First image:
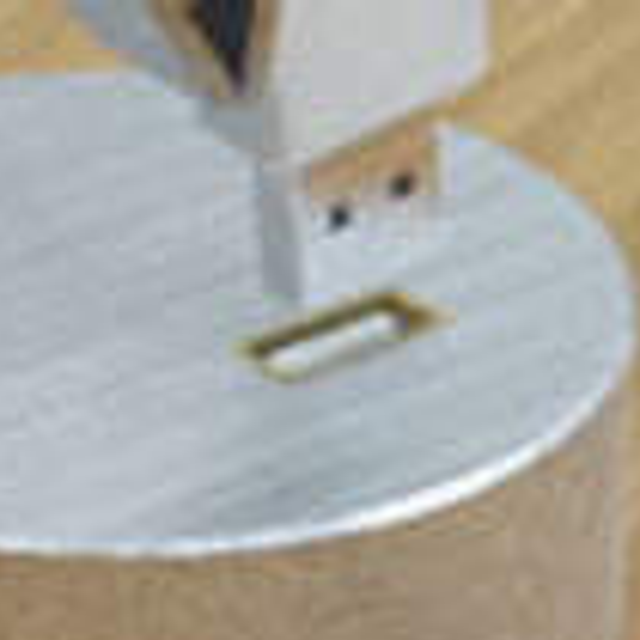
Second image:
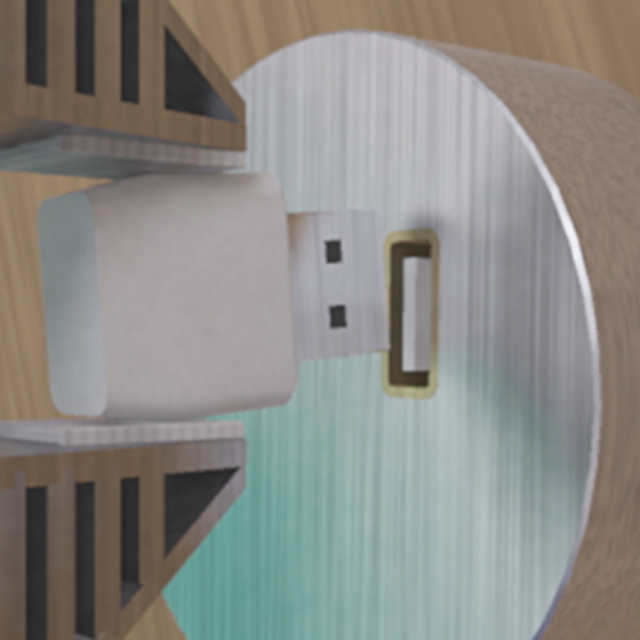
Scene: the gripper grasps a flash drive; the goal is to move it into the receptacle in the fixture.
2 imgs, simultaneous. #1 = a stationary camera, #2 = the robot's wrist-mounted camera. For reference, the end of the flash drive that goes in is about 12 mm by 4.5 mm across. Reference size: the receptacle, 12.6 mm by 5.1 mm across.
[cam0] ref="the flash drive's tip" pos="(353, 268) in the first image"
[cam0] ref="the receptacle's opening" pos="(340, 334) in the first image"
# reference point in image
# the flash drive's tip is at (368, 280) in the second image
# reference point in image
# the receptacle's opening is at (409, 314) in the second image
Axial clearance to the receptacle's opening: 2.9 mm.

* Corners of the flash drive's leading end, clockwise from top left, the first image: (260, 292), (400, 221), (446, 245), (305, 317)
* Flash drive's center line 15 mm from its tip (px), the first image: (338, 55)
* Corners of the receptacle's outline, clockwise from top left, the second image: (390, 241), (432, 238), (430, 389), (388, 386)
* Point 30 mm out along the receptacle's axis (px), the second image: (109, 305)
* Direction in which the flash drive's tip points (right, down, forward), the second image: [0.81, -0.09, 0.57]
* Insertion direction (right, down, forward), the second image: [0.82, 0.01, 0.58]
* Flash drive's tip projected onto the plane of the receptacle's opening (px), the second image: (394, 282)
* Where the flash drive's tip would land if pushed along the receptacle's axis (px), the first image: (353, 310)
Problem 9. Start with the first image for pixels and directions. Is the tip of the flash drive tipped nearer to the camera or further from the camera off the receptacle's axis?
Further
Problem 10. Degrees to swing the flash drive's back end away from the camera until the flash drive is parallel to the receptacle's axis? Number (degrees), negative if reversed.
4
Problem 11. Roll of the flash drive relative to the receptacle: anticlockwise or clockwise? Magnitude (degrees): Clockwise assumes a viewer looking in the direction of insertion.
Anticlockwise, 1 degree
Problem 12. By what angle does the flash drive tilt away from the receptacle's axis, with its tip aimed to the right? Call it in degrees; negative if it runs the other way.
4
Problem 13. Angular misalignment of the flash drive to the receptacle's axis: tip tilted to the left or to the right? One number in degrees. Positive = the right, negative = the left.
4
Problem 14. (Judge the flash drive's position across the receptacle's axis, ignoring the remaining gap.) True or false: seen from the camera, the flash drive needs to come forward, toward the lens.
True
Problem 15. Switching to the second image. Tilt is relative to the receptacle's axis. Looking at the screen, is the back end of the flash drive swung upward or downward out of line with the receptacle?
downward
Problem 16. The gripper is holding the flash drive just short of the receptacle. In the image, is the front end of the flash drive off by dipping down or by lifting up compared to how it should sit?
up
